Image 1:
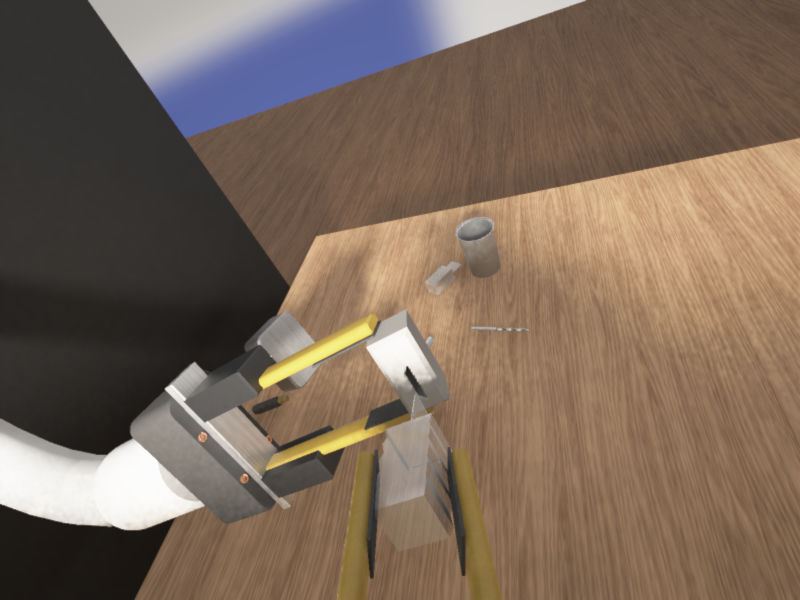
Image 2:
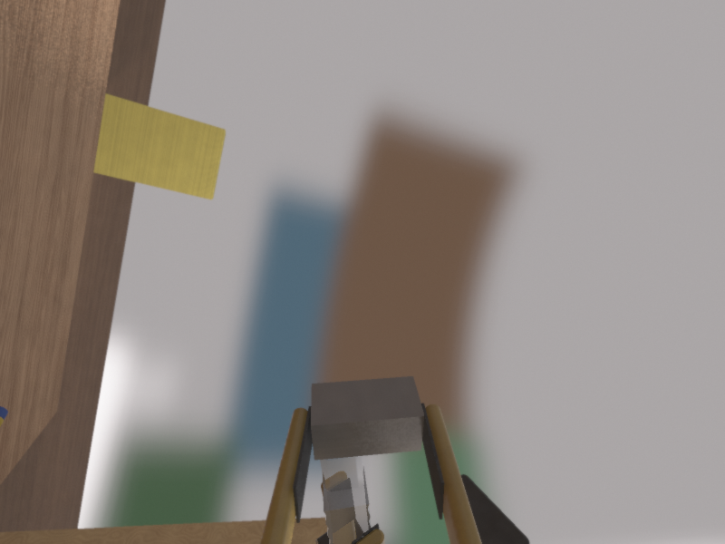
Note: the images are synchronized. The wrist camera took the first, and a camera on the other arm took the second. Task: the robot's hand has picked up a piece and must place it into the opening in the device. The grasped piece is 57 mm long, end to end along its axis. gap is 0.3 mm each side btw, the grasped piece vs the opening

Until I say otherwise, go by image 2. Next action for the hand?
Tilt the piece's rear end 3° left and 6° away from the camera, pivoting on its tip. Shift the piece 6 mm right. Then push it straight in.

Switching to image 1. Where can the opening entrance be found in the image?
[414, 383]

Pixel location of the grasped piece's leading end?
[422, 409]

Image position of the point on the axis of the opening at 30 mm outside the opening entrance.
[417, 427]

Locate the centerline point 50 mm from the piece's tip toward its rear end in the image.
[412, 505]

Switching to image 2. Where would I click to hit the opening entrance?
[354, 436]

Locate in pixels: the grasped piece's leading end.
[340, 456]

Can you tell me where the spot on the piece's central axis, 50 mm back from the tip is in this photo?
[350, 530]

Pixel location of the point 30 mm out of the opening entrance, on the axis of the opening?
[355, 480]

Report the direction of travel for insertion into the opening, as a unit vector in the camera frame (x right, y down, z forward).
[0.00, -0.87, -0.50]

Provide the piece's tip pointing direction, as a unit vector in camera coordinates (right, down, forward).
[-0.07, -0.91, -0.41]

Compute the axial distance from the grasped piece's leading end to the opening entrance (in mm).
12 mm

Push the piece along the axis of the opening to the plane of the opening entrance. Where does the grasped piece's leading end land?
[339, 437]

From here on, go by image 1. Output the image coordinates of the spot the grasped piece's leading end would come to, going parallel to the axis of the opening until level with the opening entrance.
[421, 393]
